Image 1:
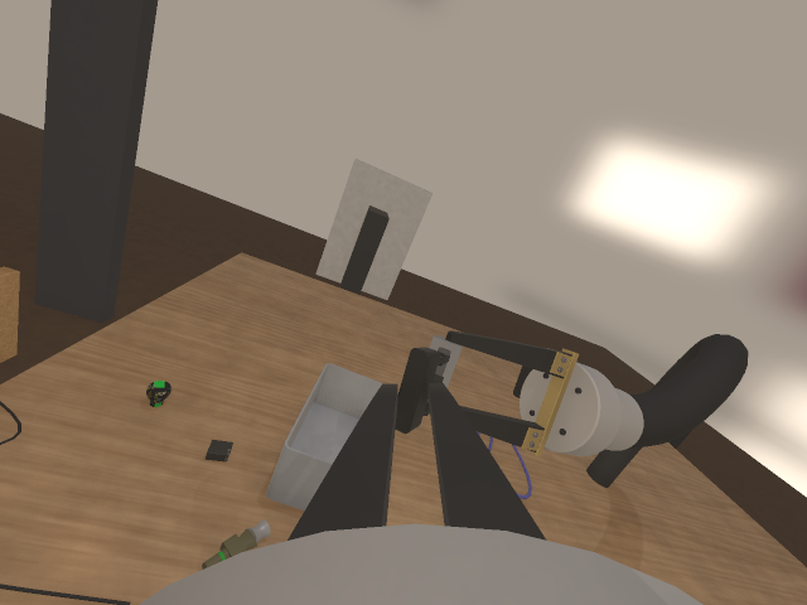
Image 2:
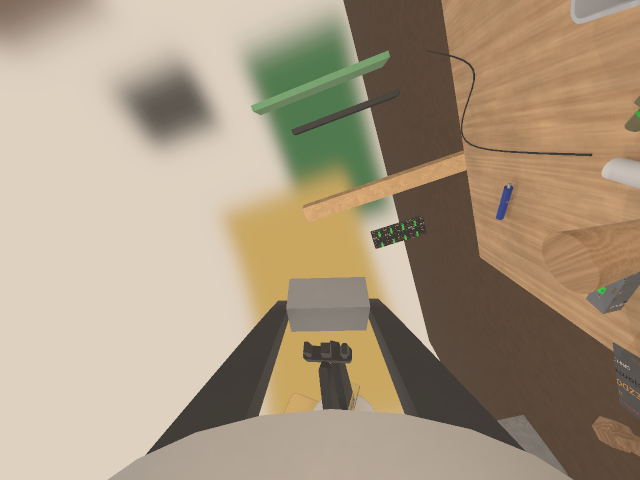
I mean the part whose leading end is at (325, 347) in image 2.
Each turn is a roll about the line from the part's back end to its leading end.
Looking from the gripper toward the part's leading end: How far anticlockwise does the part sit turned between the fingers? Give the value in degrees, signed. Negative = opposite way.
-19
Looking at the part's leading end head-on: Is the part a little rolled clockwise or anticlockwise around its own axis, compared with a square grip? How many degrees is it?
19° anticlockwise
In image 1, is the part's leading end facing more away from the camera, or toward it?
away
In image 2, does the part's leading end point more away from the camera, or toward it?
toward
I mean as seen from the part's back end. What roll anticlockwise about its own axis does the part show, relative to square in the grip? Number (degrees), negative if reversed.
-19
